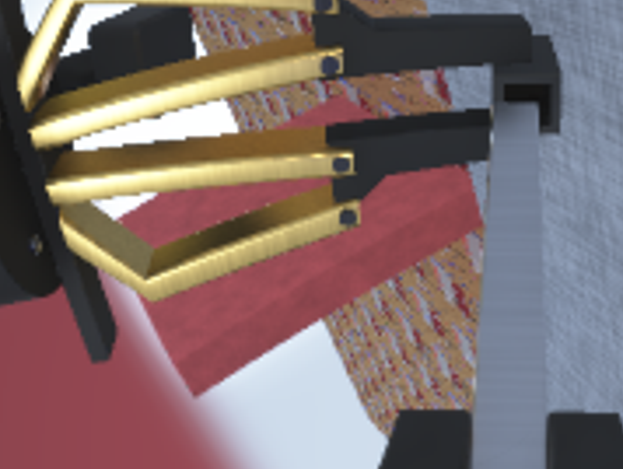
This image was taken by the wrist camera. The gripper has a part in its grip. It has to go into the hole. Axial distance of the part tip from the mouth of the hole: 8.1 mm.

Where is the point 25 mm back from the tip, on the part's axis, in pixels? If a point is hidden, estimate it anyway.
x=514, y=174
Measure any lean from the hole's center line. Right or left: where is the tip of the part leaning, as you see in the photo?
right
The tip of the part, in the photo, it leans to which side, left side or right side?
right
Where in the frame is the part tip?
x=515, y=122
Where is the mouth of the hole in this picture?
x=528, y=105
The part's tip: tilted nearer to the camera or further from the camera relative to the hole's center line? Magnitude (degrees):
Nearer, 2 degrees
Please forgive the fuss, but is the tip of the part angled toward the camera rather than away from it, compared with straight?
Yes
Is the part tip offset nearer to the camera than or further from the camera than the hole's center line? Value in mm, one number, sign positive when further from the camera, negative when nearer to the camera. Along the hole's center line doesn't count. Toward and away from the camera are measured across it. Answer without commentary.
+0.4
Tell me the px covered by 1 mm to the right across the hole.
4.3
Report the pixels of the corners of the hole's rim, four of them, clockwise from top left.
x=504, y=84, x=552, y=84, x=551, y=126, x=504, y=127
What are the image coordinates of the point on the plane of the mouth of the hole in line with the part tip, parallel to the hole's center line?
x=513, y=109
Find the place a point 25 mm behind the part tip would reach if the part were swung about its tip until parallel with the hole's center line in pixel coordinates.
x=521, y=170
